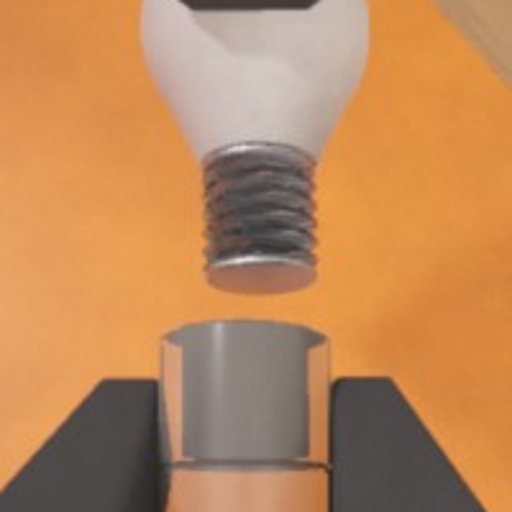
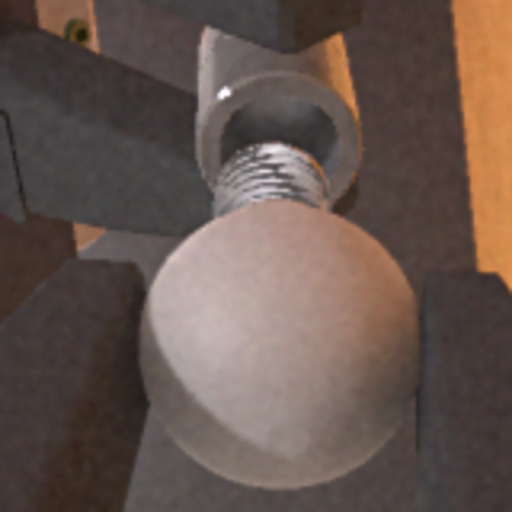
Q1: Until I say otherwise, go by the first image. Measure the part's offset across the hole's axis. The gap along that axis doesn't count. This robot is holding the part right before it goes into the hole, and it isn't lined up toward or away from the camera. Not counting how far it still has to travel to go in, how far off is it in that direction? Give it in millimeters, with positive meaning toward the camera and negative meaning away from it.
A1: +1.2 mm
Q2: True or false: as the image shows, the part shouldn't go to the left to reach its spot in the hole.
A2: False
